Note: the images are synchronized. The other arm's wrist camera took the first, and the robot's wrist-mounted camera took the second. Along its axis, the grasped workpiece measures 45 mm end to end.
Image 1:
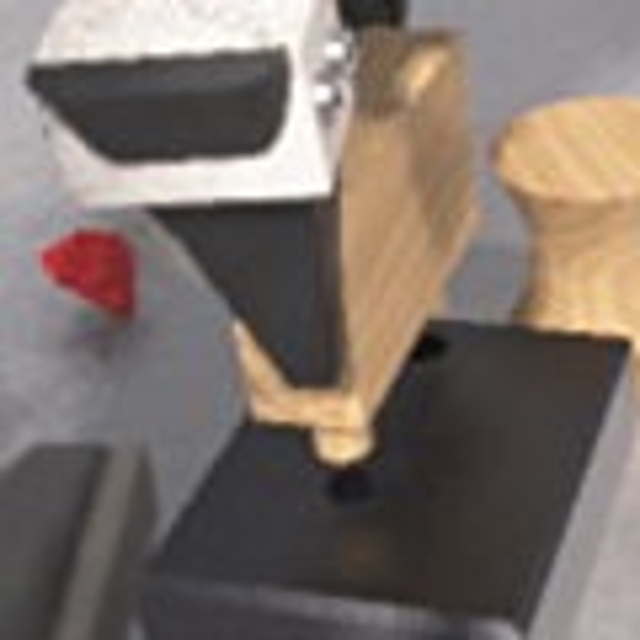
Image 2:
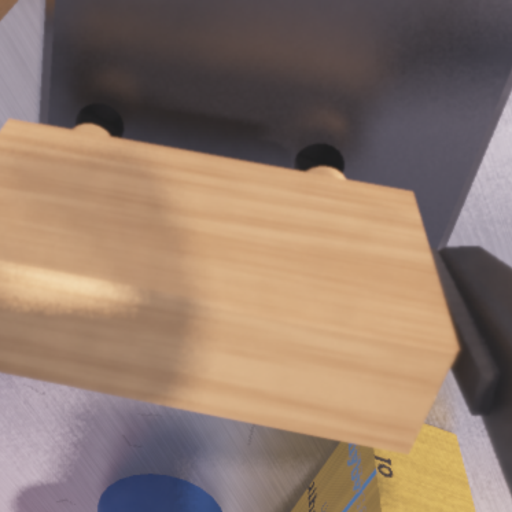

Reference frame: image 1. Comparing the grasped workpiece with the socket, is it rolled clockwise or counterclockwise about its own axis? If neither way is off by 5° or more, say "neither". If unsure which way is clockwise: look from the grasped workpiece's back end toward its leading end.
neither
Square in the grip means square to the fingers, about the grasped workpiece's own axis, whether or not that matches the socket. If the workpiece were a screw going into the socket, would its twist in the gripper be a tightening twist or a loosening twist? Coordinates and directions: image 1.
It would be a tightening twist of 11 degrees.
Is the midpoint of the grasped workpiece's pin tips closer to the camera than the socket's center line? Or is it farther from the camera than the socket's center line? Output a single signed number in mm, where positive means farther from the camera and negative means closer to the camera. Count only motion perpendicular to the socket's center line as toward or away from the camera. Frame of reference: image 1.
-0.1
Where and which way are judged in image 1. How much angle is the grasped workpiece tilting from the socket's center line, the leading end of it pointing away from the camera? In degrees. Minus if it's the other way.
0
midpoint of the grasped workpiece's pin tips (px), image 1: (384, 374)
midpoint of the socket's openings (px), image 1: (390, 412)
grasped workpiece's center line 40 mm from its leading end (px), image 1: (352, 139)
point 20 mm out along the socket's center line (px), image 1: (375, 304)
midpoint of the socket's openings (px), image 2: (208, 146)
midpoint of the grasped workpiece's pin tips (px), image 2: (205, 166)
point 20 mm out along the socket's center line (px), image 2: (197, 207)
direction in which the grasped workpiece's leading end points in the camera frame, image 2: [0.15, -0.54, 0.83]
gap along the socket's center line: 7.3 mm
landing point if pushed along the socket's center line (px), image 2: (208, 146)
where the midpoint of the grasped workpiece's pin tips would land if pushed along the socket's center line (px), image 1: (390, 412)
